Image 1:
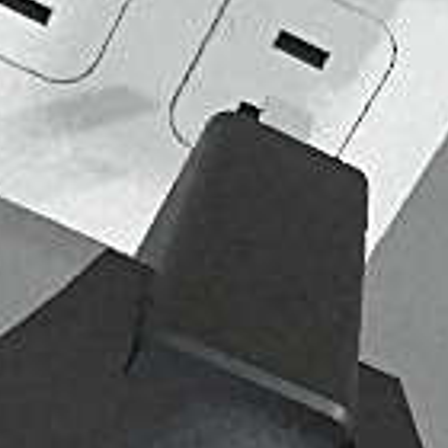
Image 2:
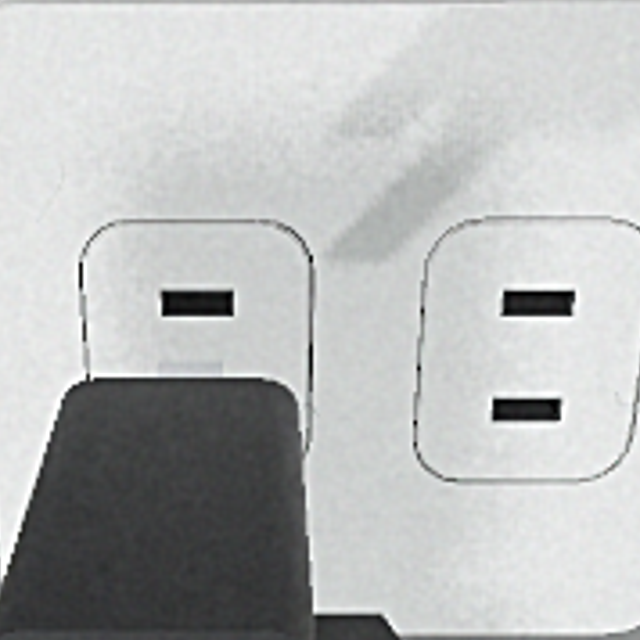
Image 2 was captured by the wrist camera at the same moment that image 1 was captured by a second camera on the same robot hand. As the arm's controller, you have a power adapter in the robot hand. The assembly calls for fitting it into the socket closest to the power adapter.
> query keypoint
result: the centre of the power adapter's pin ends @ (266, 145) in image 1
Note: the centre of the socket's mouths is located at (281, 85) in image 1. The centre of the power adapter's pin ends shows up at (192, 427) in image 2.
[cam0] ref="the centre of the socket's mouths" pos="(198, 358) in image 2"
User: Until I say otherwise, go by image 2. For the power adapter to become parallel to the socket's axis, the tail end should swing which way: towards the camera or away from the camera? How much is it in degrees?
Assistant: Away, 0.3°

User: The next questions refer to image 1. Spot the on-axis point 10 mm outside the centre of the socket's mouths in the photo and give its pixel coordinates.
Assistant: (273, 118)

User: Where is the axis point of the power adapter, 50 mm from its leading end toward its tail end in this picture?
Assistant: (201, 427)

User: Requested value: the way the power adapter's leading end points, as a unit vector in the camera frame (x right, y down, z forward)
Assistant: [0.01, -0.36, 0.93]

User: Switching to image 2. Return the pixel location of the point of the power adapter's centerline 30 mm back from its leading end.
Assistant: (176, 586)

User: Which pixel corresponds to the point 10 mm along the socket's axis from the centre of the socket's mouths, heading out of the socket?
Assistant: (195, 394)

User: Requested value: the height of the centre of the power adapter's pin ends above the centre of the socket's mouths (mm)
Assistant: 18 mm

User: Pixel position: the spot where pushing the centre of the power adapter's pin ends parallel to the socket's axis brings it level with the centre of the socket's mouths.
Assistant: (199, 359)

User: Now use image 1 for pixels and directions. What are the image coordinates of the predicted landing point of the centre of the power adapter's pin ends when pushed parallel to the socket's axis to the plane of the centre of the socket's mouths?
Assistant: (281, 84)
